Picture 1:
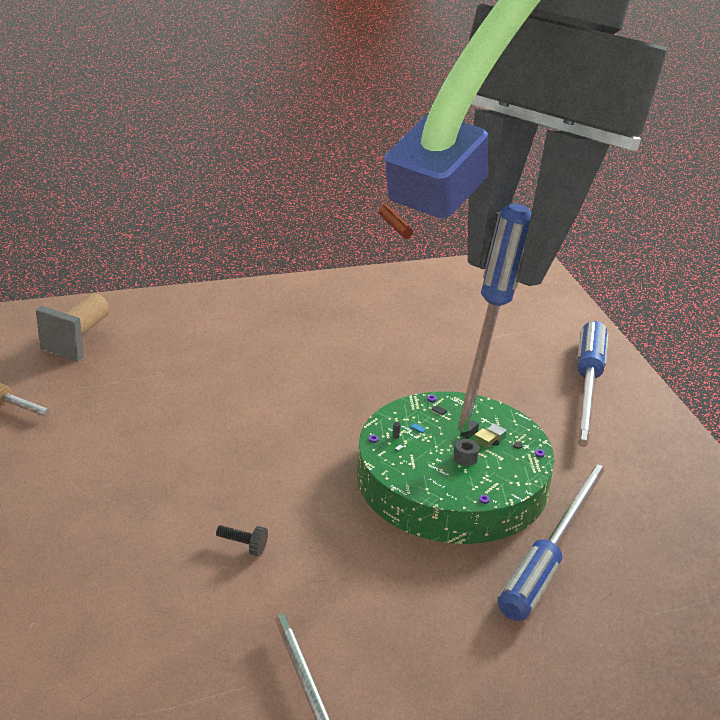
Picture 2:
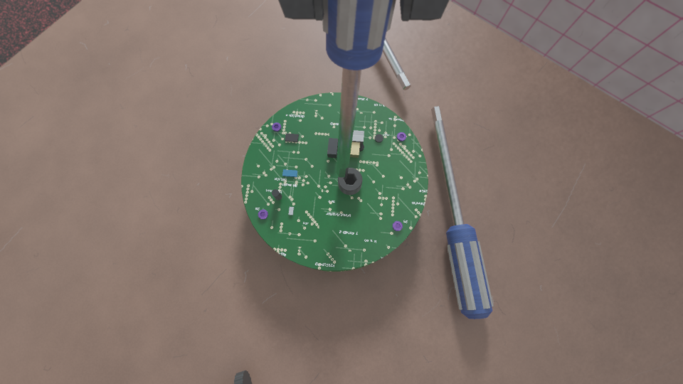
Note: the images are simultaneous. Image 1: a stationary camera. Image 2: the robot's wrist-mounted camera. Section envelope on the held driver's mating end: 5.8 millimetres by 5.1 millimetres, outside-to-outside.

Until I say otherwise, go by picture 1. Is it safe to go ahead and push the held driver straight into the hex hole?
No. Swing the held driver's top 6° left and 6° closer to the camera, pivoting on its tip. Twist it 3° clockwise, as seen from its top. Shift the held driver 3.5 mm right and 2.5 mm closer to the camera. Then push it straight in.
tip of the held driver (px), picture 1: (462, 429)
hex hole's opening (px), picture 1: (467, 446)
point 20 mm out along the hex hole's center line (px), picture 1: (470, 415)
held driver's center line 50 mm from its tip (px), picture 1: (483, 345)
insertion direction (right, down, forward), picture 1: [-0.05, 0.83, 0.55]
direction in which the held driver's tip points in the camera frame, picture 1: [-0.17, 0.87, 0.47]
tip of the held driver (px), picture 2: (342, 173)
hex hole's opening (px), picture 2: (350, 179)
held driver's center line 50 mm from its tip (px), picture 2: (348, 111)
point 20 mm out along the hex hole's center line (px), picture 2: (350, 166)
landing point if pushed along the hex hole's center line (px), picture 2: (342, 178)
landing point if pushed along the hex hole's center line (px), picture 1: (460, 442)
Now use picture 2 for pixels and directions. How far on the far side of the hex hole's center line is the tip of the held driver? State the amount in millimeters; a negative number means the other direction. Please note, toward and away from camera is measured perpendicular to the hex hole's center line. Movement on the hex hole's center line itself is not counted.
0.6
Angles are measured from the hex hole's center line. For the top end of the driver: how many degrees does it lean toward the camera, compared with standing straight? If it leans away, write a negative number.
-8°
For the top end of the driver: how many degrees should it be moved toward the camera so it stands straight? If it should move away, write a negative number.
+8°
